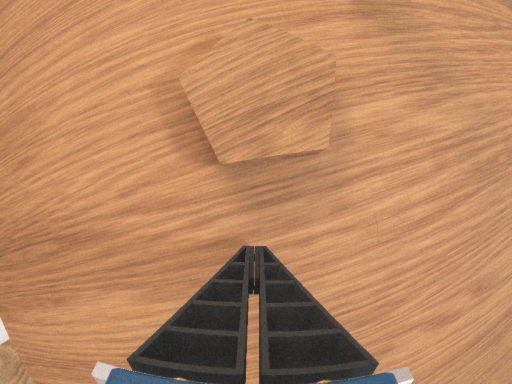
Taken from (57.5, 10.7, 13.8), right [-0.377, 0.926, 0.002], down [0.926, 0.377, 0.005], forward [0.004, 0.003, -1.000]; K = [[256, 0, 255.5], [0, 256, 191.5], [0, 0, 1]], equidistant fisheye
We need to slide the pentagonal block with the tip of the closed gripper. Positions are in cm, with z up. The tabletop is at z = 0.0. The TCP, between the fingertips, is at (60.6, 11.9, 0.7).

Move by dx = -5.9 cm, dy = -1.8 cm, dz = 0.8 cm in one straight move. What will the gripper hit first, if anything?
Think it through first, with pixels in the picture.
Path of the gripper's tip: (254, 253) to (265, 132)
Height above the table: 0.7 cm to 1.6 cm
After 4.3 cm, a finger hits the pentagonal block at (250, 161).
Answer: The pentagonal block

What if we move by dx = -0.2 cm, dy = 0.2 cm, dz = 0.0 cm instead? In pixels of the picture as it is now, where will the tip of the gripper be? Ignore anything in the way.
(259, 252)
